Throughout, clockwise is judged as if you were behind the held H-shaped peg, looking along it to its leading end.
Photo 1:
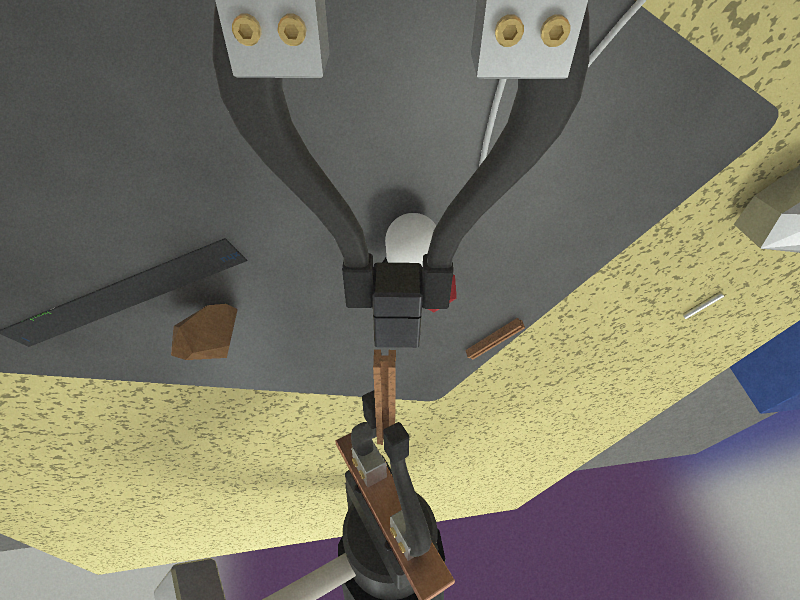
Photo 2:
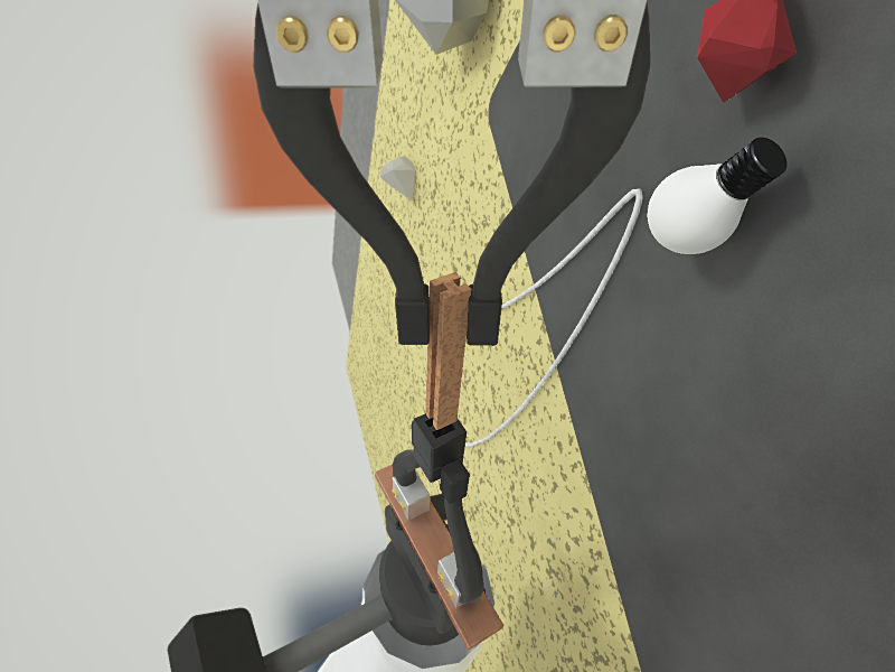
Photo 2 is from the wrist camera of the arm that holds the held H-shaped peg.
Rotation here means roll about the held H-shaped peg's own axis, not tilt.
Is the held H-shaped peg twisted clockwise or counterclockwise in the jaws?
counterclockwise
